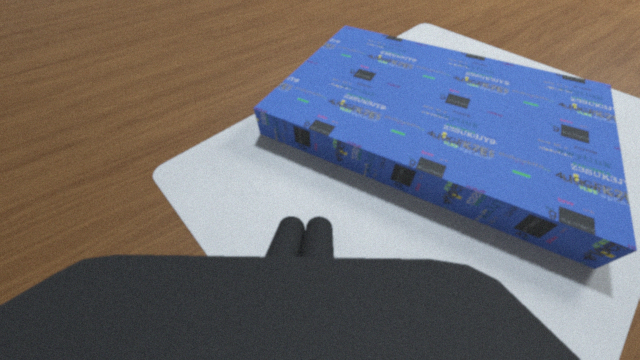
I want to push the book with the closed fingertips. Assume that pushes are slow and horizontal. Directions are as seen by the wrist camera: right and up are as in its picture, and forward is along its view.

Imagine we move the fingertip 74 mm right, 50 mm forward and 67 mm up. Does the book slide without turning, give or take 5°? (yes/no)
yes
